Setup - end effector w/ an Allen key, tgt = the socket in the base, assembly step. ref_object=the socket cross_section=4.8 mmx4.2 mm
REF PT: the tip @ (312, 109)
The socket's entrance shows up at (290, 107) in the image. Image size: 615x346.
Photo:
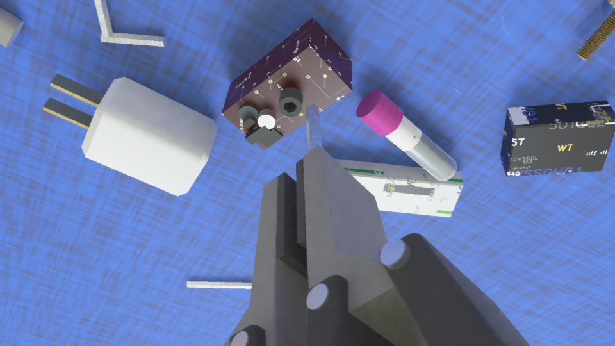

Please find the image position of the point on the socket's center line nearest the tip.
(287, 127)
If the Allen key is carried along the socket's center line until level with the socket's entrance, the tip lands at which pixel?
(313, 89)
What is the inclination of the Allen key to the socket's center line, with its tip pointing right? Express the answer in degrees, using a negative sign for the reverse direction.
-4
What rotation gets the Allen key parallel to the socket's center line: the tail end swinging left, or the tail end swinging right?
Left
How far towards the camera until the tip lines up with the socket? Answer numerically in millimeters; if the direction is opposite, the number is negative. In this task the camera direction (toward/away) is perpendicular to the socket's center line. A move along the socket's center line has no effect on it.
-8
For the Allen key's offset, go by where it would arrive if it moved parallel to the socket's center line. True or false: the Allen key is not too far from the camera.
True
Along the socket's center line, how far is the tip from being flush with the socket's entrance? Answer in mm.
11 mm
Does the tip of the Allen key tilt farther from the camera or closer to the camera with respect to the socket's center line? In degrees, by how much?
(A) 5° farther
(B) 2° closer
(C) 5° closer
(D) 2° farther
A
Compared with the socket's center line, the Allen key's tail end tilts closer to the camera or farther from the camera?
Closer
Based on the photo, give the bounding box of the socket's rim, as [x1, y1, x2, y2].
[283, 101, 296, 112]
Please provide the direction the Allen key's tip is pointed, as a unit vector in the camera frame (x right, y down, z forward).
[-0.03, -0.61, 0.79]
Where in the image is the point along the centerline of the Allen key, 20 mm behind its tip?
(314, 145)
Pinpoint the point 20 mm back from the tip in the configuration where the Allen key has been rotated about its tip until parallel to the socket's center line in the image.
(308, 150)
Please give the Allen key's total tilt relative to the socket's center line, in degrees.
7°
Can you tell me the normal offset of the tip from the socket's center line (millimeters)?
11 mm
